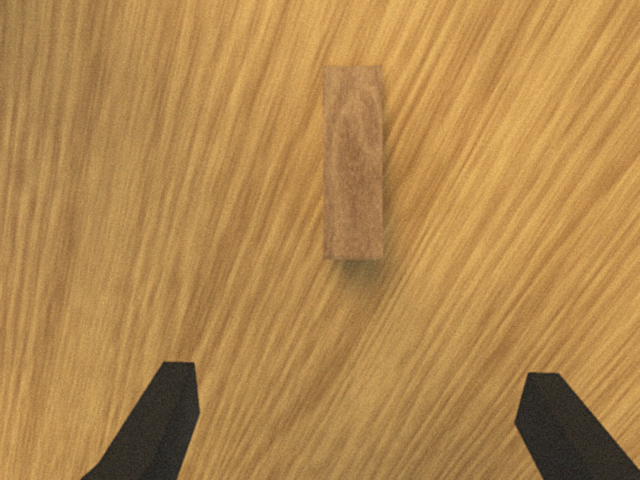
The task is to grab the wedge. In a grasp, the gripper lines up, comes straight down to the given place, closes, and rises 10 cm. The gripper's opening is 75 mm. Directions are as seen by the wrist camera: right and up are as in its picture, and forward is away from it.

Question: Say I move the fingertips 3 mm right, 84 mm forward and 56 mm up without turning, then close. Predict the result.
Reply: The fingers miss it, and close on air.
